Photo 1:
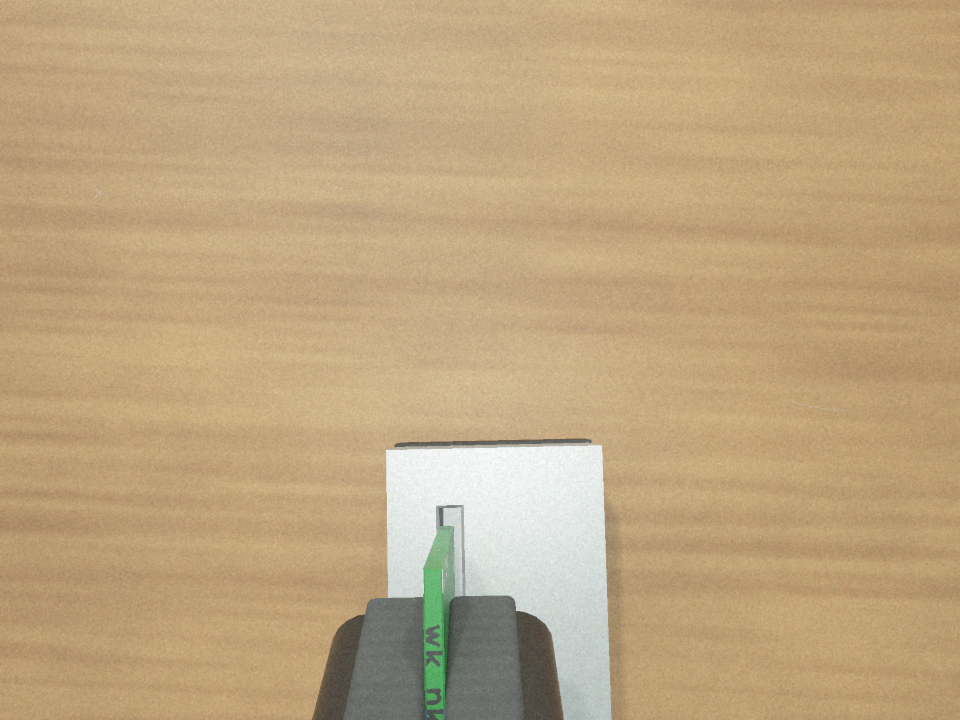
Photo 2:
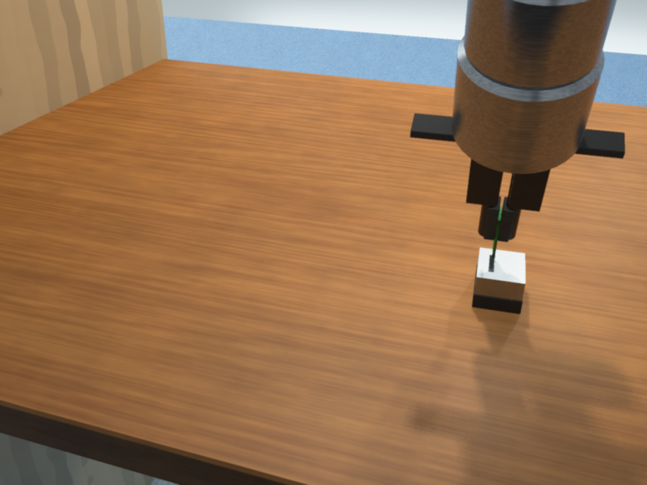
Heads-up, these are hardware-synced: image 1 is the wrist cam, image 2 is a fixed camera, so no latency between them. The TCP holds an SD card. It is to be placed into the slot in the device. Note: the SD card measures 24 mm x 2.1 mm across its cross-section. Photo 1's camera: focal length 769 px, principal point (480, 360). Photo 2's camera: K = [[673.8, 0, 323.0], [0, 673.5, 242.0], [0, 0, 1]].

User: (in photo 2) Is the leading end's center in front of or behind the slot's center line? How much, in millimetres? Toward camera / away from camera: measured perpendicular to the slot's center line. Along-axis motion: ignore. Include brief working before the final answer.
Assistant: Photo 2: leading end at (493, 250), slot at (491, 263)
Photo 1: leading end at (448, 609), slot at (451, 588)
Let g be the gap along the axis, d the offset away from photo 2's camera, and s the offset to the right in photo 2
s ≈ 0.1 mm
In photo 2 it looks 9.7 mm out along the axis: 0.87 g + 0.5 d = 9.7
In photo 1 it looks 3.0 mm out along the axis: 0.21 g - 0.96 d - 0.18 s = 3.0
Solving: g = 11.5 mm, d = -0.6 mm
Answer: 0.6 mm in front
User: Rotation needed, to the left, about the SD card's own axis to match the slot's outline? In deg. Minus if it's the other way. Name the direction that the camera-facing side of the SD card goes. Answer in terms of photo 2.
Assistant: 0
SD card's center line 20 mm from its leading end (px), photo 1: (440, 651)
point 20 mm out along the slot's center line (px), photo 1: (444, 621)
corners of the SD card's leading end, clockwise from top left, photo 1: (439, 526), (453, 525), (457, 694), (442, 695)
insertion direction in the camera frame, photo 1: [0.01, 0.08, 1.00]
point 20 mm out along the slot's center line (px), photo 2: (495, 240)
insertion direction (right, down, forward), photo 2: [-0.01, 0.87, 0.49]
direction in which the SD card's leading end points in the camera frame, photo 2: [-0.01, 0.87, 0.50]
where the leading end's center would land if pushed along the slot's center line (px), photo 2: (491, 263)
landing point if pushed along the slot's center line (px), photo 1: (451, 592)
